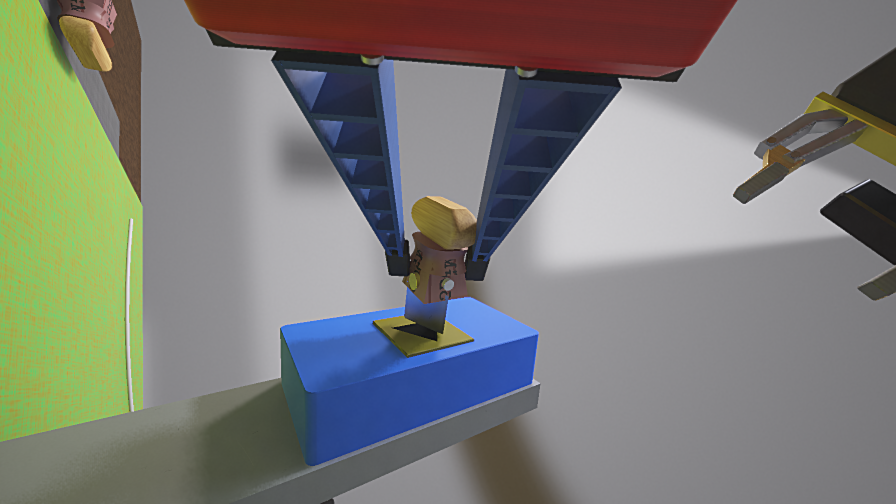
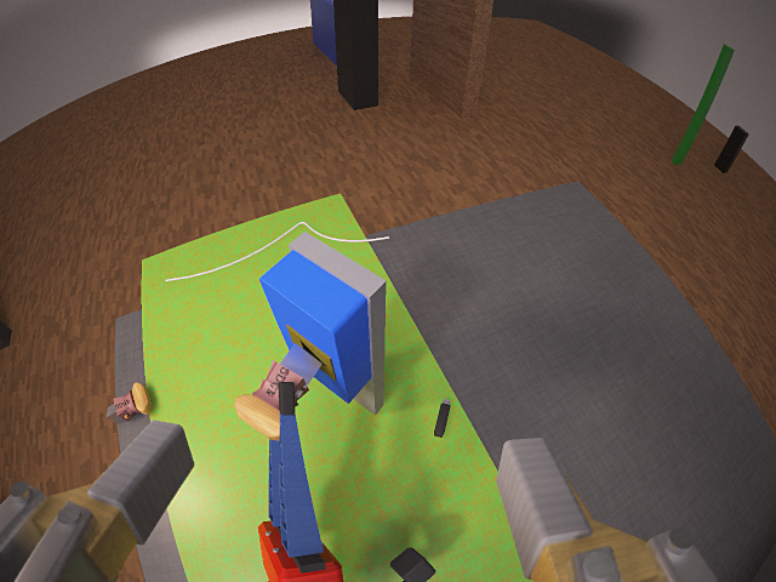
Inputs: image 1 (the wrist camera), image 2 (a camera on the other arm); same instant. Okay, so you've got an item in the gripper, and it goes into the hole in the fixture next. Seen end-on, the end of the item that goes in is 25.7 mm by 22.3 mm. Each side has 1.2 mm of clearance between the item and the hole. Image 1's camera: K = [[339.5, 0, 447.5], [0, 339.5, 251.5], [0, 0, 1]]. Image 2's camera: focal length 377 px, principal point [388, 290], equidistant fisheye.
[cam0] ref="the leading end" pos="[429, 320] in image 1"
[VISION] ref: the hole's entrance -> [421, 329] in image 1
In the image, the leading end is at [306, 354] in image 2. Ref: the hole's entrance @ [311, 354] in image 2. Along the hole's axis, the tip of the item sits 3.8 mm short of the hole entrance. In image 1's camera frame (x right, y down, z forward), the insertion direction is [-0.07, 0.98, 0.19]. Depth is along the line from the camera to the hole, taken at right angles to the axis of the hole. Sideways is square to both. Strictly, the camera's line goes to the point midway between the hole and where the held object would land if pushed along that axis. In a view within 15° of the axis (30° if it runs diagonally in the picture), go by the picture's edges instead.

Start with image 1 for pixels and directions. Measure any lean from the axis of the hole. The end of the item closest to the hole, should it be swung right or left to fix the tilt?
It should be swung right.

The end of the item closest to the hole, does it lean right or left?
It leans left.

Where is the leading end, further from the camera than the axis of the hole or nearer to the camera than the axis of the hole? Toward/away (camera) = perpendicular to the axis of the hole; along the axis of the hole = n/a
further

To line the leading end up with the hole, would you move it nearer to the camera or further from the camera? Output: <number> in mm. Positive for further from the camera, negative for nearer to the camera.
-3.2

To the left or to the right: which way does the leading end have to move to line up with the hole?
left

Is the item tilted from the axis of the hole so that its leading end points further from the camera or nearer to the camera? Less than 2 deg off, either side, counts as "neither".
further

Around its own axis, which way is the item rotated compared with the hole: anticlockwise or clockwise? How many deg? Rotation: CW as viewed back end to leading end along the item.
clockwise, 2 deg

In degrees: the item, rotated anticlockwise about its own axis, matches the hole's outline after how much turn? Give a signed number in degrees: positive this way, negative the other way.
2
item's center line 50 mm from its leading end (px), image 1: [441, 237]
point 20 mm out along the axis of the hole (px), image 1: [423, 294]
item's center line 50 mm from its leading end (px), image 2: [269, 408]
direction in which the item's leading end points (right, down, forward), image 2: [0.47, -0.72, 0.51]
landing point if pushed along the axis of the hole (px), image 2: [309, 351]
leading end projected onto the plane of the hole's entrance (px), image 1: [429, 327]
